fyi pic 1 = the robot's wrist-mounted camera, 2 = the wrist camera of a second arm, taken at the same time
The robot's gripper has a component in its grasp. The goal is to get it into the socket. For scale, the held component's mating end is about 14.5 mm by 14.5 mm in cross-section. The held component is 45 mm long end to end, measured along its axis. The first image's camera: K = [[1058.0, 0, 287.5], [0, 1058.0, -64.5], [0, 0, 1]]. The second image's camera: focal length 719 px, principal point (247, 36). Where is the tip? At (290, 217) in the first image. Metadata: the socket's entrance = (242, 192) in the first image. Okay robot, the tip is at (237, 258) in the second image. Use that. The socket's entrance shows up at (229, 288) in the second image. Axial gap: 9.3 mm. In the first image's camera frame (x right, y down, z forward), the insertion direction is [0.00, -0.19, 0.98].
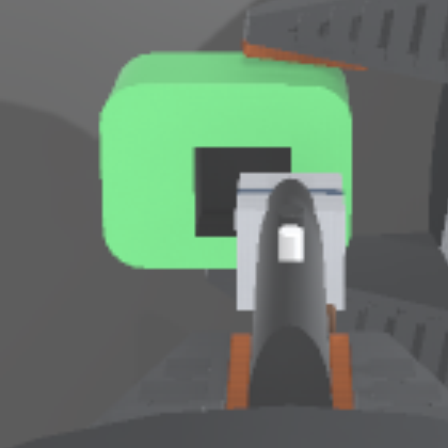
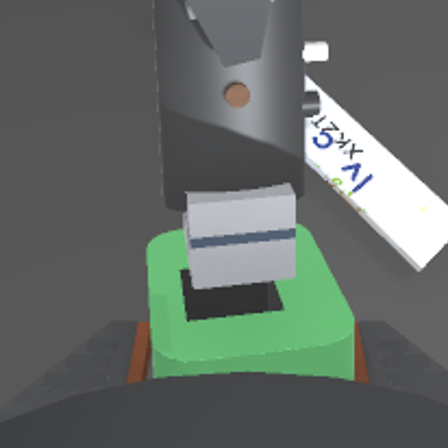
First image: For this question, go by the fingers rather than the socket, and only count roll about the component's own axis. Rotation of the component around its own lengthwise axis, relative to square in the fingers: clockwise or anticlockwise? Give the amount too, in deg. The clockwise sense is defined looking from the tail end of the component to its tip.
0°

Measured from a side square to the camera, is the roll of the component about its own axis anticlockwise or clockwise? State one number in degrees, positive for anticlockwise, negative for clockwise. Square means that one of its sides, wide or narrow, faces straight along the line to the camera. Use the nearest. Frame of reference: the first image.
0

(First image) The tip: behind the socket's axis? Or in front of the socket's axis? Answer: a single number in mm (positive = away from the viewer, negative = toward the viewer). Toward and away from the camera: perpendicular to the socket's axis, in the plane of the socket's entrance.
-0.8

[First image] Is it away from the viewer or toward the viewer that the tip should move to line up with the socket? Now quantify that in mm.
Away, 0.8 mm

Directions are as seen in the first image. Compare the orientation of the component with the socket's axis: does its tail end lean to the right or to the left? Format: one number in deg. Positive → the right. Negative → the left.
0

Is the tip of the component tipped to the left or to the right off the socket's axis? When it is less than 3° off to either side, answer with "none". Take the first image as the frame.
none
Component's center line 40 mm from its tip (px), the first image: (290, 385)
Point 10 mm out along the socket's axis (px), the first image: (239, 222)
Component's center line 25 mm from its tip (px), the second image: (232, 96)
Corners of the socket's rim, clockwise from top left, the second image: (179, 269), (266, 260), (284, 310), (186, 321)
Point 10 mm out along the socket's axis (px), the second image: (227, 231)
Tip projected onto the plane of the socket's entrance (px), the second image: (238, 315)
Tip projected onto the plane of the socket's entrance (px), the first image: (290, 189)

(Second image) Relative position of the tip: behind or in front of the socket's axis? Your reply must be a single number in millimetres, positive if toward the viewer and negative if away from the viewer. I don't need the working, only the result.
7.3

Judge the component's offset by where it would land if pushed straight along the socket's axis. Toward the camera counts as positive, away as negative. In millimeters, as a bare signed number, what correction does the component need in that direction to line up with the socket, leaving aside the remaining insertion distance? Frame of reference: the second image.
-7.3
